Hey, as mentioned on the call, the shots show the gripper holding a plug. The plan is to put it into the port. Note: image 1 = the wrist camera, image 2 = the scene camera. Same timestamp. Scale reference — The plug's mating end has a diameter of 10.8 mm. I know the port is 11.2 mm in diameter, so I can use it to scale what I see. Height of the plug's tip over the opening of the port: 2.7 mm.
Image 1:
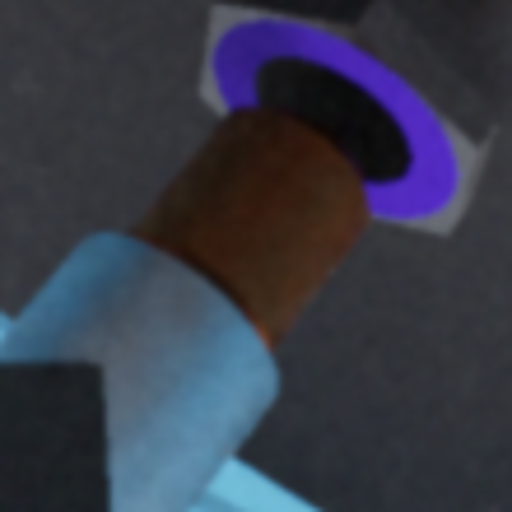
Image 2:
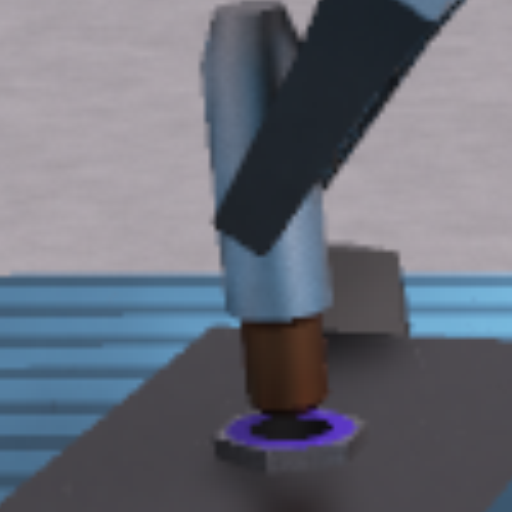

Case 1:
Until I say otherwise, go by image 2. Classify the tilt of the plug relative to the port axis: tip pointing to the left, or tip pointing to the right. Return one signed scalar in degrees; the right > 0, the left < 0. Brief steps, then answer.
Tip at (289, 409)
50 mm back along its center line: (251, 38)
If it were straight, that would be at (275, 37)
The difference has a component of 23.7 px to the left
At about 7.73 px/mm, that's 23.7 / 7.73 = 3.1 mm
Its tail end leans asin(3.1 / 50) = 4° that way, so its tip points to the right
Answer: 4
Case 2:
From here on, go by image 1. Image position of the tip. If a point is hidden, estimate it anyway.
(310, 152)
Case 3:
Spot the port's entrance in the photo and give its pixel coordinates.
(332, 120)
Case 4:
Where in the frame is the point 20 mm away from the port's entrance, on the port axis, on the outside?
(157, 373)
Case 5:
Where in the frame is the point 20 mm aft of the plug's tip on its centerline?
(113, 399)
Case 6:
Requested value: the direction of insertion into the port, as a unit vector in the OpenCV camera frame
[0.55, -0.65, 0.52]
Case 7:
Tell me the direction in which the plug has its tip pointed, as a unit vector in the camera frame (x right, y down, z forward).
[0.60, -0.63, 0.50]
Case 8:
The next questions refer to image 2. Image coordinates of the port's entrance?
(290, 428)
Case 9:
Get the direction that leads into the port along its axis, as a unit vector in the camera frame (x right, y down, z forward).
[0.03, 0.98, 0.18]
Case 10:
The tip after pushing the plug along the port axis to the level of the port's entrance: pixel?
(290, 428)
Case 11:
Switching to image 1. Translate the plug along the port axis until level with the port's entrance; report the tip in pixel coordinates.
(332, 120)
